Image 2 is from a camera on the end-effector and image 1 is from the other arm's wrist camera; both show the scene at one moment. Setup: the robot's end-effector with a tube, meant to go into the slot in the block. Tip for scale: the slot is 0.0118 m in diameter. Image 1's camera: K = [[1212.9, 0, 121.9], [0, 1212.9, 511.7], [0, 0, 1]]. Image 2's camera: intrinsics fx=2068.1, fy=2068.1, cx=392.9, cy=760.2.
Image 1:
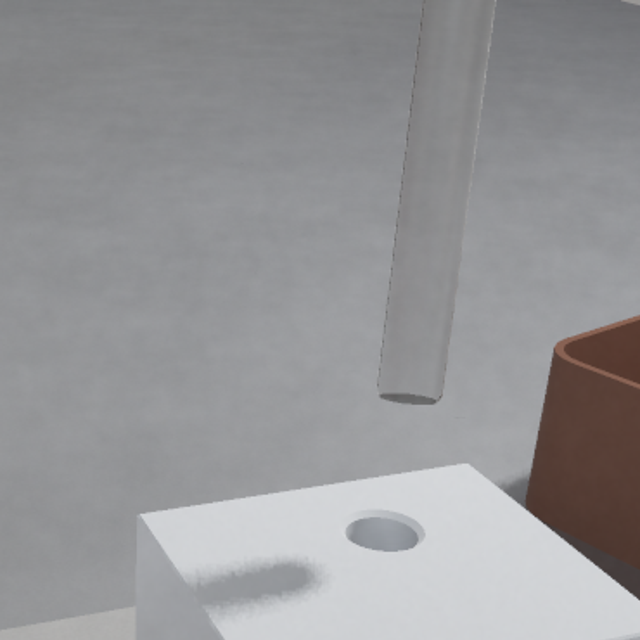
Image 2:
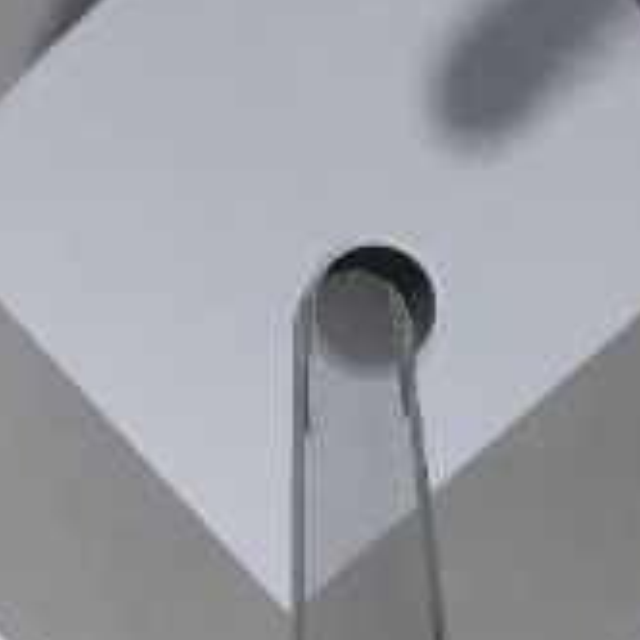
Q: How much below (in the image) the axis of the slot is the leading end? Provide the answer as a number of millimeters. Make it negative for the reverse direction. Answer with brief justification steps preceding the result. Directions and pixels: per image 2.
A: Leading end at [351, 322], slot at [375, 308]
Gap along the axis ≈ 24.4 mm
Pushed straight in, it lands at [356, 286]
Its miss has a component of 22.2 px up in the image
Scale that way ≈ 10.64 px/mm
Offset = 22.2 / 10.64 = 2.1 mm
=> -2.1
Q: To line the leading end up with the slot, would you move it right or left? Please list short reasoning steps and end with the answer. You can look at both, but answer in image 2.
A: Leading end at [351, 322], slot at [375, 308]
Gap along the axis ≈ 24.4 mm
Pushed straight in, it lands at [356, 286]
Its miss has a component of 18.8 px left
Scale that way ≈ 10.46 px/mm
Offset = 18.8 / 10.46 = 1.8 mm
=> right
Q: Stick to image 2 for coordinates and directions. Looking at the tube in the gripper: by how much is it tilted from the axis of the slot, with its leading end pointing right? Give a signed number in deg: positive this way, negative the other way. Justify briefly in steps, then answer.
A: Leading end at [351, 322]
50 mm back along its center line: [366, 607]
If it were straight, that would be at [336, 436]
The difference has a component of 28.9 px right
At about 15.92 px/mm, that's 28.9 / 15.92 = 1.8 mm
Its back end leans asin(1.8 / 50) = 2° that way, so its leading end points left
=> -2
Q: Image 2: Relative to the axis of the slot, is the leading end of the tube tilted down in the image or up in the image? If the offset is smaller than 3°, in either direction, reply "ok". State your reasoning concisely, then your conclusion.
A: Leading end at [351, 322]
50 mm back along its center line: [366, 607]
If it were straight, that would be at [336, 436]
The difference has a component of 176.2 px down in the image
At about 15.6 px/mm, that's 176.2 / 15.6 = 11.3 mm
Its back end leans asin(11.3 / 50) = 13° that way, so its leading end points up in the image
=> up
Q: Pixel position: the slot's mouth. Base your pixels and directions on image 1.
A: [382, 529]
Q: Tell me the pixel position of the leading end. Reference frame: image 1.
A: [408, 398]
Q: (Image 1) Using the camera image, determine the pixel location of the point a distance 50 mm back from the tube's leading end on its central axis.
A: [453, 46]
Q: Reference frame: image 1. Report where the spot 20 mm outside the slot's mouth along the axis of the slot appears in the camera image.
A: [396, 418]
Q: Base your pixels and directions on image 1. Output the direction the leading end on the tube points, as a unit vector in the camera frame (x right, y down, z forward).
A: [-0.06, 0.96, 0.28]
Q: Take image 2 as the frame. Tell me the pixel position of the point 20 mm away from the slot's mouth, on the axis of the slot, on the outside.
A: [373, 339]
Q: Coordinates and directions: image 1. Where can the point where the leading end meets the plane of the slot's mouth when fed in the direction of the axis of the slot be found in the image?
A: [390, 538]
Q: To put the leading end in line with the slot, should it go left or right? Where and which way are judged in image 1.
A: left
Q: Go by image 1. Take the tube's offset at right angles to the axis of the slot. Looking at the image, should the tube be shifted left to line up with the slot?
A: Yes
